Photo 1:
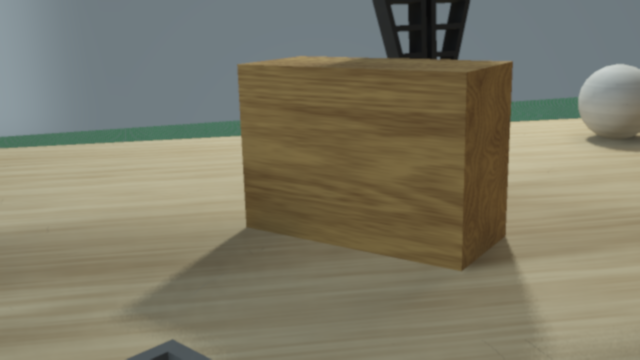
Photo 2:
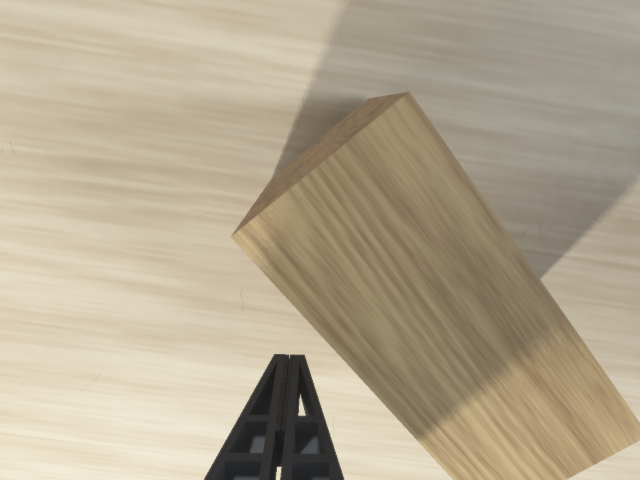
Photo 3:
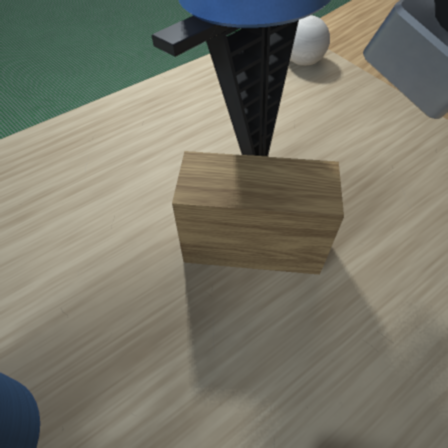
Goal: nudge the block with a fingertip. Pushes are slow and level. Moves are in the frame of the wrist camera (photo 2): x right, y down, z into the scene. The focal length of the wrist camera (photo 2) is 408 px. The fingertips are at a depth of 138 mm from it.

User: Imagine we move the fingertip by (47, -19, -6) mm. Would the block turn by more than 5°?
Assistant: Yes.

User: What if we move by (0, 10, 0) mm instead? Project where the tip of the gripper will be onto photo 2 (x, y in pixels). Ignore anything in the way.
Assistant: (289, 400)
